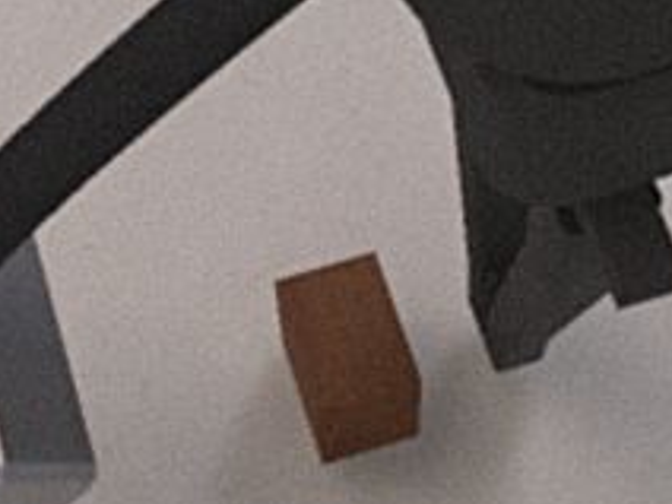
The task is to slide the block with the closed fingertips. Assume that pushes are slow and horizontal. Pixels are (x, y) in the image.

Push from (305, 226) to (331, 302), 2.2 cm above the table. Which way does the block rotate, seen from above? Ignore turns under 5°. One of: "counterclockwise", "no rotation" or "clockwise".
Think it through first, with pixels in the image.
In the image, it goes mostly down.
The center of mass is at (348, 360). Projected to the push's height, it's at (347, 353).
The push's line passes through the center of mass.
Pushing down, through the center of mass, slides it with almost no turn.
Answer: no rotation
